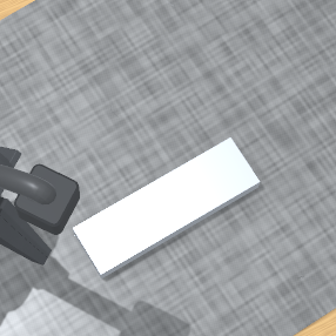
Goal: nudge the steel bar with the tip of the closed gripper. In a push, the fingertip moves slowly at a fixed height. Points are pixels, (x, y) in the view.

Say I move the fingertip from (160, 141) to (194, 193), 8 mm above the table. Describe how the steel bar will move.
It slides, and turns clockwise by about 20° (seen from above).
